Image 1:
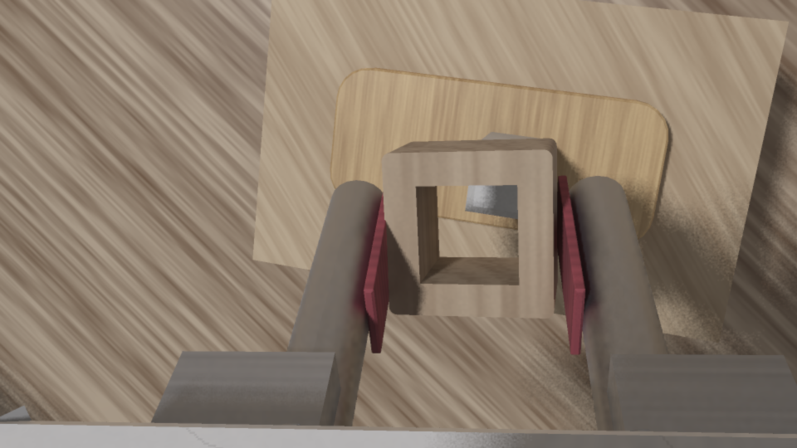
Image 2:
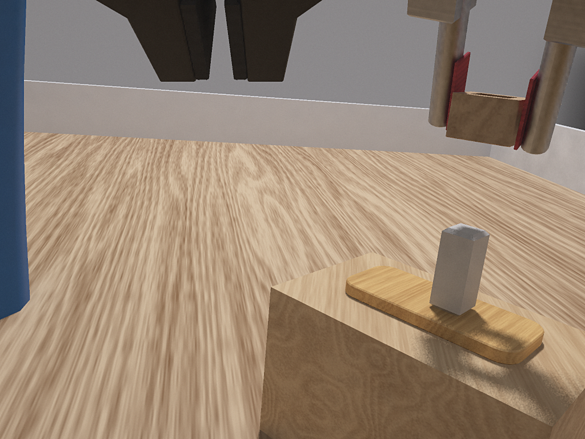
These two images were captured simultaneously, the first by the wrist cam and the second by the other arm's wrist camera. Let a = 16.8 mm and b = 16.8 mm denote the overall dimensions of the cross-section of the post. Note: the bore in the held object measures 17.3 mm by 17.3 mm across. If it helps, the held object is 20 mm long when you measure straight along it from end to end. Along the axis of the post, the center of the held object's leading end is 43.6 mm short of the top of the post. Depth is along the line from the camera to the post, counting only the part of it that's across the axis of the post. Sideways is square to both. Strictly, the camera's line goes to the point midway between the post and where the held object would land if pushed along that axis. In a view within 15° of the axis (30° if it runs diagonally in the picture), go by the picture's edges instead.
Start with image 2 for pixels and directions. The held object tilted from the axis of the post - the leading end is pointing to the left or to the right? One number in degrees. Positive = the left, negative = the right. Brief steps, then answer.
Leading end at x=485, y=139
10 mm back along its center line: x=489, y=117
If it were straight, that would be at x=489, y=117
The difference has a component of 0.0 px to the left
At about 2.31 px/mm, that's 0.0 / 2.31 = 0.0 mm
Its rear end leans asin(0.0 / 10) = 0° that way
So: 0
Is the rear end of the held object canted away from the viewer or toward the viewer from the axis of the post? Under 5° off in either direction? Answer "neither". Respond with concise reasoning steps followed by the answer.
If it were straight, the held object would be seen about 83° from end-on
It's seen about 83° from end-on
Its rear end leans 83 - 83 = 0°
So: neither
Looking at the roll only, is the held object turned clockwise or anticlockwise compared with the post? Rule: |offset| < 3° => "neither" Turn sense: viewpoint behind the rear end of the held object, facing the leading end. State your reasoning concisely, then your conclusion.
Across its leading end, its midline runs from x=454, y=134 to x=517, y=144
Matched to the post, that would run from x=456, y=134 to x=516, y=144
So it's rolled about 9° anticlockwise
So: Anticlockwise
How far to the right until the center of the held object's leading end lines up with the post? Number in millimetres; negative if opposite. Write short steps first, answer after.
Leading end at x=485, y=139, post at x=466, y=228
Gap along the axis ≈ 43.6 mm
Pushed straight on, it lands at x=468, y=228
Its miss has a component of 1.8 px to the right
Scale that way ≈ 2.17 px/mm
Offset = 1.8 / 2.17 = 0.8 mm
So: -0.8
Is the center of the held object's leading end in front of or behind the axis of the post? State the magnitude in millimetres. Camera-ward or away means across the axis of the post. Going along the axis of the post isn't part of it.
Behind, 0.8 mm
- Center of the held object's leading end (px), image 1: x=481, y=214
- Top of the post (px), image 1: x=501, y=184
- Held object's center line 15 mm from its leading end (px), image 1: x=471, y=230
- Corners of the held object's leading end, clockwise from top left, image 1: x=405, y=141, x=556, y=137, x=558, y=286, x=412, y=284
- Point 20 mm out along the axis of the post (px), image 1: x=492, y=198
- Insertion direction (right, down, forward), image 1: [0.22, -0.20, 0.95]
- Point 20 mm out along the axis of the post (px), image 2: x=474, y=188
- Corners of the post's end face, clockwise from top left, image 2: x=448, y=227, x=460, y=223, x=484, y=230, x=472, y=235
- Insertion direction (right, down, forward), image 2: [-0.08, 0.95, 0.30]
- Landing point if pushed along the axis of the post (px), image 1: x=504, y=180
